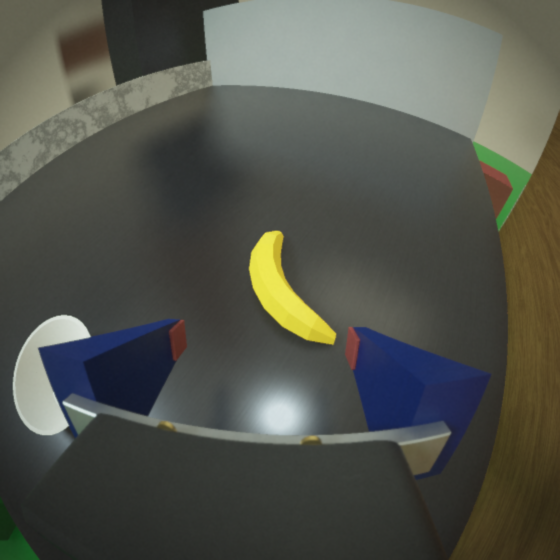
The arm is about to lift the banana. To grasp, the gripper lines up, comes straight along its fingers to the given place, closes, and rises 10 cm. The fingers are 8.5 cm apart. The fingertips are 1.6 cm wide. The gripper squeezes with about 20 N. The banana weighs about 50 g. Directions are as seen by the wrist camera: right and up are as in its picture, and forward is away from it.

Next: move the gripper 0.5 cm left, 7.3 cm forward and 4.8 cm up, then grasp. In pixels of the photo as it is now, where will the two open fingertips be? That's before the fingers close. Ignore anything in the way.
(211, 256) and (317, 258)

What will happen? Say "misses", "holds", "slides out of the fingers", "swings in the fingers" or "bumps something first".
misses

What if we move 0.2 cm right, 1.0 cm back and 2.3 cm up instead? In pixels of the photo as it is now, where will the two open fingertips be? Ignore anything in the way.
(181, 291) and (358, 297)

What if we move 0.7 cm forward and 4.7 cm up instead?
(189, 247) and (344, 251)

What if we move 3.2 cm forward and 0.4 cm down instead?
(203, 330) and (333, 336)

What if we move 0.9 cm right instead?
(202, 334) and (363, 339)

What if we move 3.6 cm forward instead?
(204, 322) and (332, 328)

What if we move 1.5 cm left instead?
(161, 332) and (318, 341)
